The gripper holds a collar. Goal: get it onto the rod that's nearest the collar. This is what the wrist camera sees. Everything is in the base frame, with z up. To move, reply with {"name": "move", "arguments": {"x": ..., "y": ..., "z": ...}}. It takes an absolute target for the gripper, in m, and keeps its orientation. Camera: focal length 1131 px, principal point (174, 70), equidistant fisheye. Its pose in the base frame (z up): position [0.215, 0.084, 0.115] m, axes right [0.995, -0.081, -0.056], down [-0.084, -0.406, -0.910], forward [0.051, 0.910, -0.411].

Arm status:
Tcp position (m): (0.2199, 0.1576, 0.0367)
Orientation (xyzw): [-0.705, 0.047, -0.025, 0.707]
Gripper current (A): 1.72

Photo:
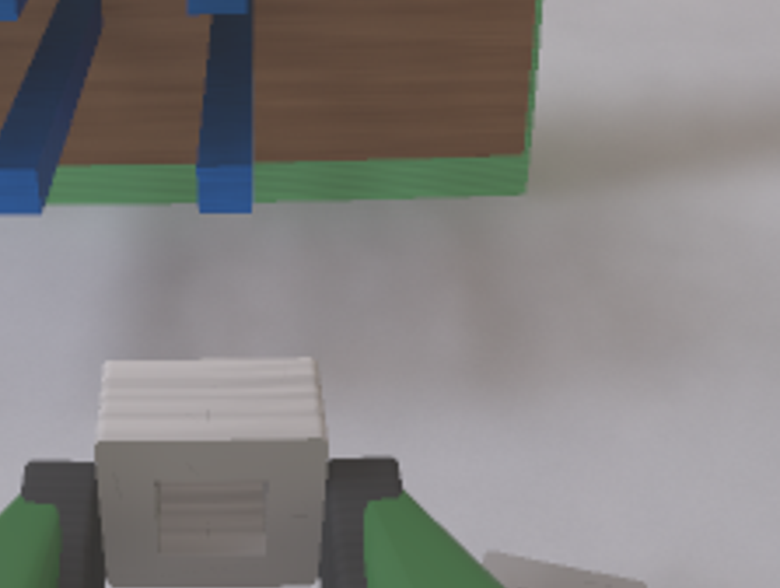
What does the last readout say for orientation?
[-0.705, 0.047, -0.025, 0.707]
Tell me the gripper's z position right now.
0.0367
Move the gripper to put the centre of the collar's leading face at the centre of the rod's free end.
{"name": "move", "arguments": {"x": 0.2262, "y": 0.1983, "z": 0.0402}}
